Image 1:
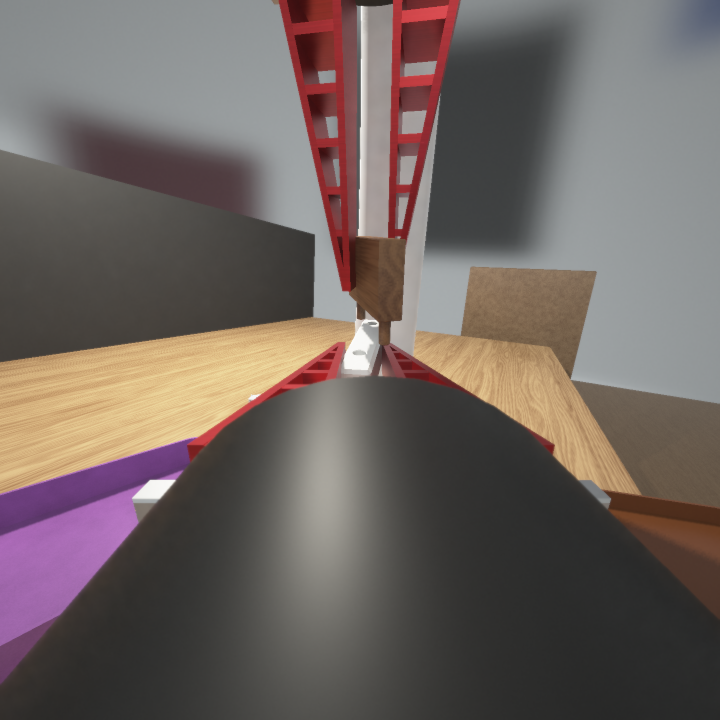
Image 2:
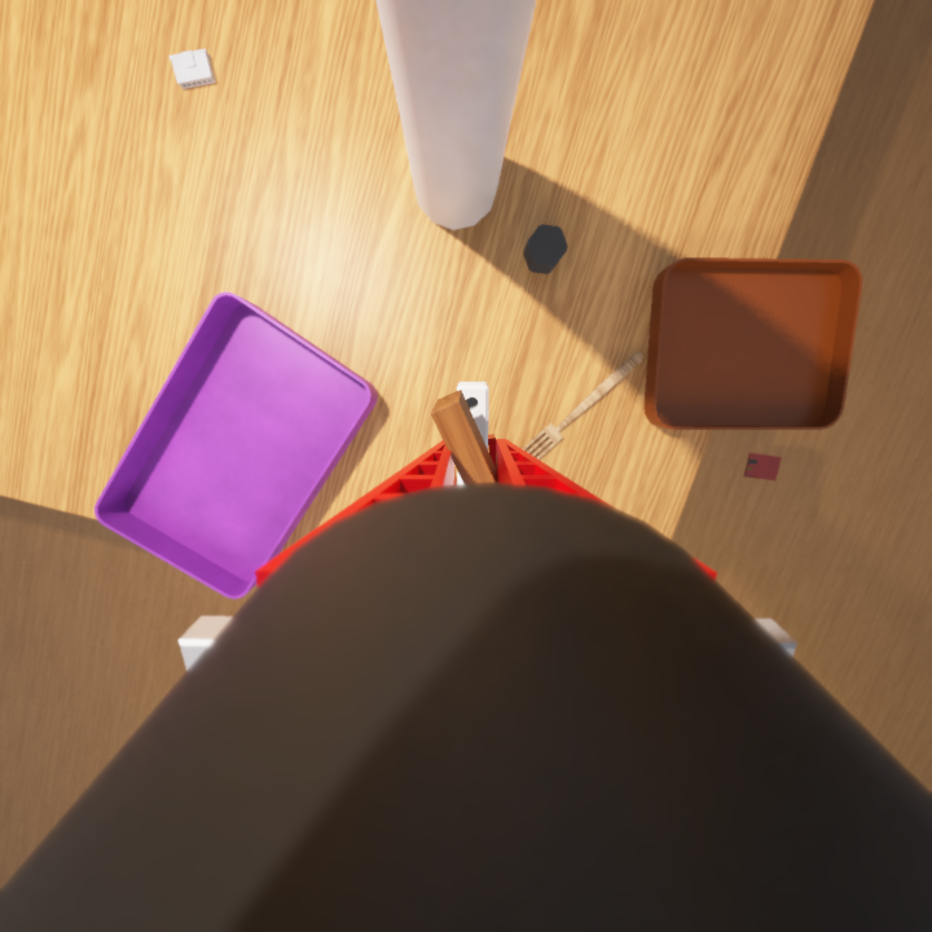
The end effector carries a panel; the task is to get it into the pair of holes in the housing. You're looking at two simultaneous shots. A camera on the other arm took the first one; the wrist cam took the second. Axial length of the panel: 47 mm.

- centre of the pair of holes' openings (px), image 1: (366, 336)
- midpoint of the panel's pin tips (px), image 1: (371, 329)
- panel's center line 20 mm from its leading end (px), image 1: (371, 293)
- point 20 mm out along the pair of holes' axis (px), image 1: (366, 299)
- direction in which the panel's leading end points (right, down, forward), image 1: [0.01, 0.92, 0.40]
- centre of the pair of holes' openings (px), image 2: (471, 450)
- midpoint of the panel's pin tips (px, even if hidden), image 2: (476, 447)
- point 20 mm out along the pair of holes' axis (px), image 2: (471, 462)
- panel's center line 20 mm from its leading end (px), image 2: (476, 458)
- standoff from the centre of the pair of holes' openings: 2.9 mm
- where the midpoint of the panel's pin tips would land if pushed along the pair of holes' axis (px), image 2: (476, 445)
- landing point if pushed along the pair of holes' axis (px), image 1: (371, 334)
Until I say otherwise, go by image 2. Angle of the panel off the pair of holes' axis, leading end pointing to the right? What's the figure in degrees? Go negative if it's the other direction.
-1
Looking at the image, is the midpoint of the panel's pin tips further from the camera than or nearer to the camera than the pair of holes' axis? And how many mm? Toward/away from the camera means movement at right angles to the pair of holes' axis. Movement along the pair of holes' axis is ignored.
2.3 mm nearer
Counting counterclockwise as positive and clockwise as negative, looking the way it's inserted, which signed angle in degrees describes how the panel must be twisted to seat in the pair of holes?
-24°
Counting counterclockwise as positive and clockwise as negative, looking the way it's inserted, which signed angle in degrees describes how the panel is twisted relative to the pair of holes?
24°
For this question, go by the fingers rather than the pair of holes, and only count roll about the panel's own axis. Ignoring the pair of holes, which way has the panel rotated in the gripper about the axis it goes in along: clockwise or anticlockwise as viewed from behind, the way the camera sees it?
anticlockwise
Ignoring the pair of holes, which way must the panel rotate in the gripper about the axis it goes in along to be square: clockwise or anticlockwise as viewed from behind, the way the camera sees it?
clockwise
